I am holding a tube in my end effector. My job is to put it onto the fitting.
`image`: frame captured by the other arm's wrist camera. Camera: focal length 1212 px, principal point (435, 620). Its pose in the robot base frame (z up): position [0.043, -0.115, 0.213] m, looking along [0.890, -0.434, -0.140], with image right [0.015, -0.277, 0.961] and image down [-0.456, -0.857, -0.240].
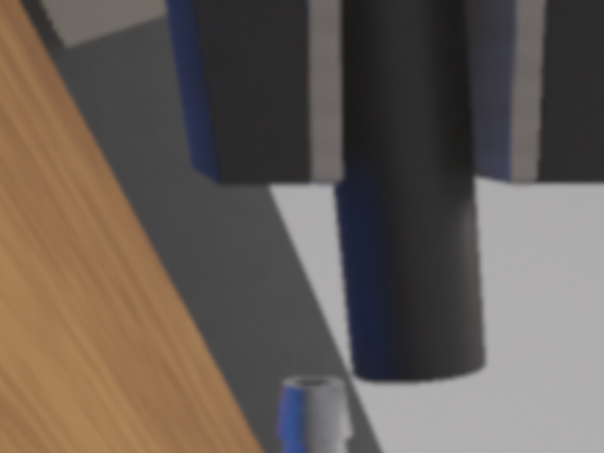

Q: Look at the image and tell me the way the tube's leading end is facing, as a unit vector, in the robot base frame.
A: [-0.10, -0.97, -0.20]

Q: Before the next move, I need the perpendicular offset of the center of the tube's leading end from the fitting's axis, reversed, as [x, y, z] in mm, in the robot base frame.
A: [-1.8, 2.6, -8.1]

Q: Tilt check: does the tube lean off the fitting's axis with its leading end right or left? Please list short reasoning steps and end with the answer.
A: Leading end at (419, 371)
20 mm back along its center line: (398, 104)
If it were straight, that would be at (419, 103)
The difference has a component of 21.8 px left
At about 13.33 px/mm, that's 21.8 / 13.33 = 1.6 mm
Its back end leans asin(1.6 / 20) = 5° that way, so its leading end points right
Answer: right

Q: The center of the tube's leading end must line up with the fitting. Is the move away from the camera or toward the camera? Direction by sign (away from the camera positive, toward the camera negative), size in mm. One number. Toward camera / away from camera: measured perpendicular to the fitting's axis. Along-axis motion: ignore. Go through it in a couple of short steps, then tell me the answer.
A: Leading end at (419, 371), fitting at (312, 382)
Gap along the axis ≈ 0.6 mm
Pushed straight on, it lands at (419, 379)
Its miss has a component of 2.7 px away from the camera
Scale that way ≈ 2.21 px/mm
Offset = 2.7 / 2.21 = 1.2 mm
Answer: -1.2

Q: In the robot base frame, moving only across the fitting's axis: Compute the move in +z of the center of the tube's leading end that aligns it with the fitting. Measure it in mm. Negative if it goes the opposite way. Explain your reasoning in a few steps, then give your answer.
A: Move right ≈ -8.6 mm, along [0.07, -0.29, 0.95]
Move away from the camera ≈ -1.2 mm, along [0.99, -0.08, -0.10]
z: -8.6 × 0.95 + -1.2 × -0.1 = -8.0 mm
Answer: -8.0

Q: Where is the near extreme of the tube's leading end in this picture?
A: (422, 384)

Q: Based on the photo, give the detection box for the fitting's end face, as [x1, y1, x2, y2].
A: [282, 376, 342, 387]

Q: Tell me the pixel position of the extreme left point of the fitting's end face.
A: (282, 382)

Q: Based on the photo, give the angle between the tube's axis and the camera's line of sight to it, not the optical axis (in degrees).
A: 80 degrees
